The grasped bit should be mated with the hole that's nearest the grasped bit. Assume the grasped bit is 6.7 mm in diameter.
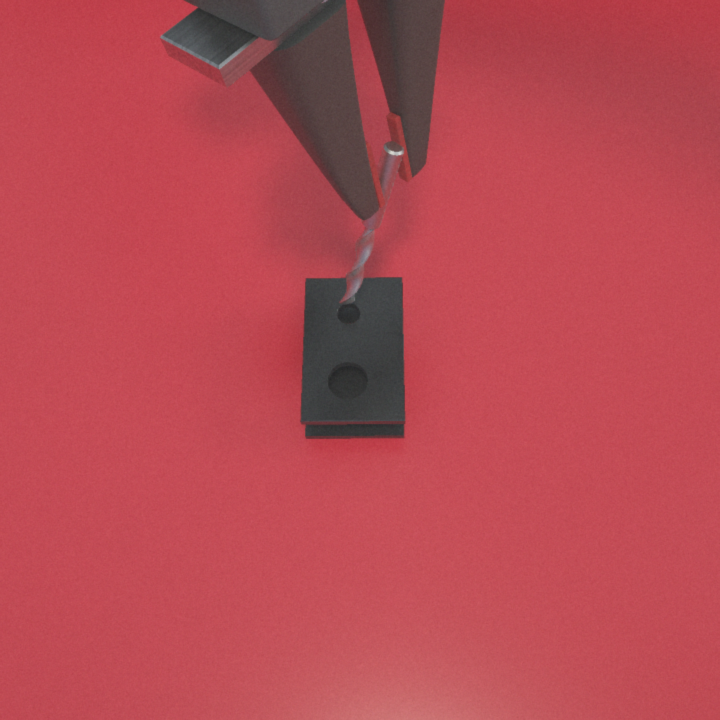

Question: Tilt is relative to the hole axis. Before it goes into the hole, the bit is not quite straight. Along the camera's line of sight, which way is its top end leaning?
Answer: Away from the camera
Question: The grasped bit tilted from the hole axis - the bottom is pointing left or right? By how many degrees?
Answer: left, 16 degrees
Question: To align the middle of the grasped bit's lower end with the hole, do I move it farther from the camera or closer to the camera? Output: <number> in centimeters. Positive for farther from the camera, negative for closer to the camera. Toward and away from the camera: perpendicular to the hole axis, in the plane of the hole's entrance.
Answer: 0.00
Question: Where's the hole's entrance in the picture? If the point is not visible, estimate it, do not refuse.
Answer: (348, 313)
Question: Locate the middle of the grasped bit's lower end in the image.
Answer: (347, 300)
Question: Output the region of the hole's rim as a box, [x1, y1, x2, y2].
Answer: [337, 303, 359, 323]
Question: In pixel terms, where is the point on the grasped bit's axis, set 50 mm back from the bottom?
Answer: (377, 202)
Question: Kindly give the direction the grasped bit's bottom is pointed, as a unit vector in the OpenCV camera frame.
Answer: [-0.21, 0.60, 0.77]
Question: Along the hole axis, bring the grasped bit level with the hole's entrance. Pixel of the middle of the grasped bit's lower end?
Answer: (348, 313)
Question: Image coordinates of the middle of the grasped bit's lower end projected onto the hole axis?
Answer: (347, 301)
